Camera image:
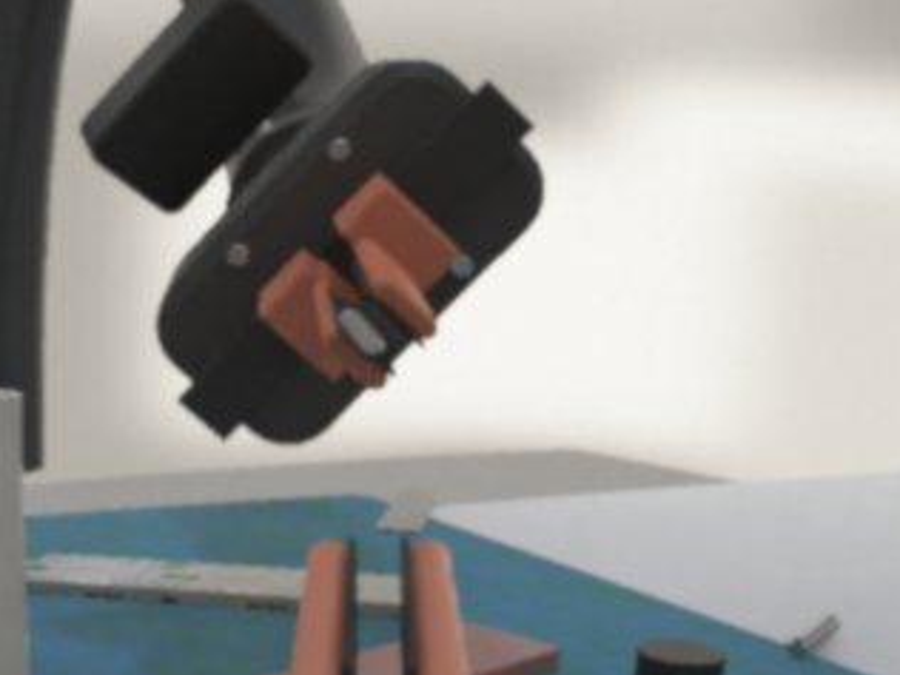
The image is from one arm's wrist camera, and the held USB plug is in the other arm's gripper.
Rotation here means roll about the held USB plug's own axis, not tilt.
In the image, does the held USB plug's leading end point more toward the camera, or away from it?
Toward
